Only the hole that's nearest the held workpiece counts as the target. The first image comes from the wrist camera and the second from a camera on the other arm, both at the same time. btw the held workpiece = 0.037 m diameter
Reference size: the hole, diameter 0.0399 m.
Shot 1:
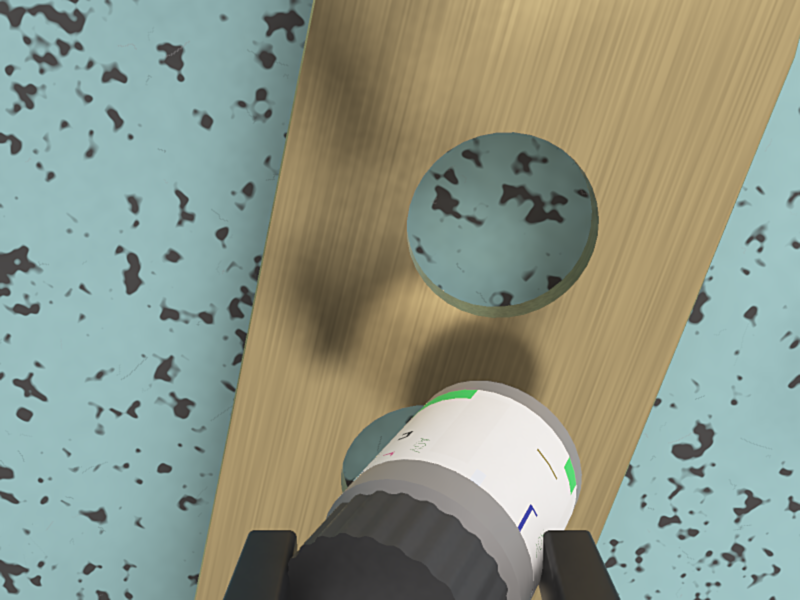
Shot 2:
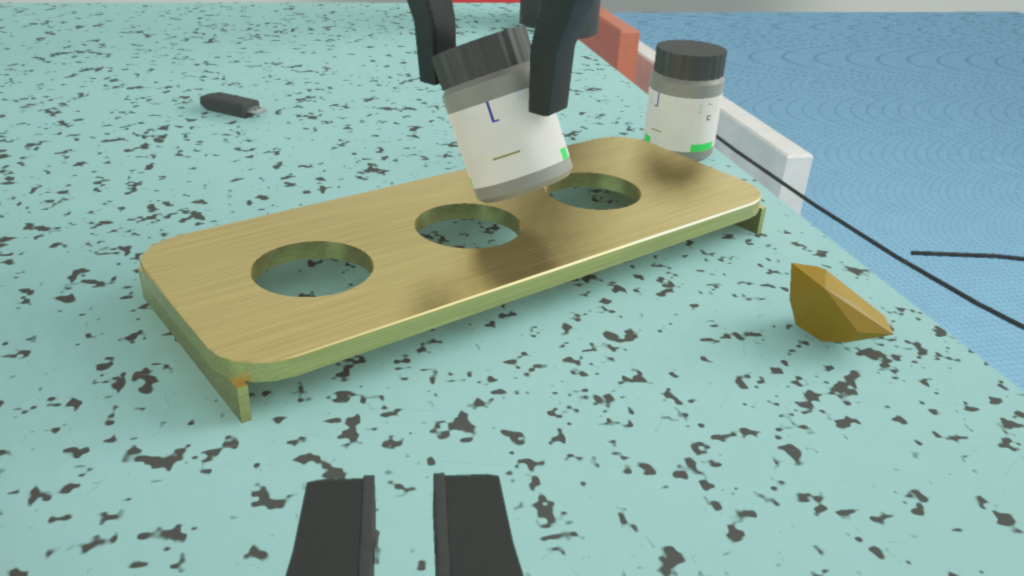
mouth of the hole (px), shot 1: (425, 480)
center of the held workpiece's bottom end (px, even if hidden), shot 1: (497, 456)
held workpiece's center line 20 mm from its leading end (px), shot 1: (461, 508)
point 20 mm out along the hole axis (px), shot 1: (428, 534)
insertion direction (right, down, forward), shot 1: [0.00, -0.35, 0.94]
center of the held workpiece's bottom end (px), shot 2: (526, 187)
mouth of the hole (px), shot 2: (468, 224)
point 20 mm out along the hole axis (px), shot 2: (469, 174)
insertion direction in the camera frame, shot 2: [-0.05, 0.87, 0.48]
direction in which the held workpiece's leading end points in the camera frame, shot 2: [0.32, 0.92, 0.22]
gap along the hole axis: 14.3 mm
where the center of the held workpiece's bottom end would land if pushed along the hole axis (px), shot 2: (524, 223)
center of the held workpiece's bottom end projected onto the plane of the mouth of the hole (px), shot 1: (490, 423)

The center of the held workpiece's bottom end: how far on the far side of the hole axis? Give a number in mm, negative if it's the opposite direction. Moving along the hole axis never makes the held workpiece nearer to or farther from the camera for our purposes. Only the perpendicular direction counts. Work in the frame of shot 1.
-13.3

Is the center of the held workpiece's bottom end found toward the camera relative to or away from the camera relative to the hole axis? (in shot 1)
toward

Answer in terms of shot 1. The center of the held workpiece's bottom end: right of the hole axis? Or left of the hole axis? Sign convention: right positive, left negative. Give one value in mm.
16.4

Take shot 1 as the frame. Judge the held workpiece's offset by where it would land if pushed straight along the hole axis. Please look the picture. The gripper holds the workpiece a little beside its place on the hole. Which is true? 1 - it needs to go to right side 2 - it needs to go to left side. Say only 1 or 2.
2

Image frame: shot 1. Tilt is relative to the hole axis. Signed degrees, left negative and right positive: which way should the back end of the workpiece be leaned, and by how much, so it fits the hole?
+26°

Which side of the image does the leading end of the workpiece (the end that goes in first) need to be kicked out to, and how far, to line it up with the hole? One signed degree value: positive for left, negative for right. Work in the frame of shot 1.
26°

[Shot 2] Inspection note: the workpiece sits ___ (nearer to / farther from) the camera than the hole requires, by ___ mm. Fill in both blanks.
Farther from, 3.2 mm

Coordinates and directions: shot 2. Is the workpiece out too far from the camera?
Yes

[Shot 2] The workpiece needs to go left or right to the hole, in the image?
Left

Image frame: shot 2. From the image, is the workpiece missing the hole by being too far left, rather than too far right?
No
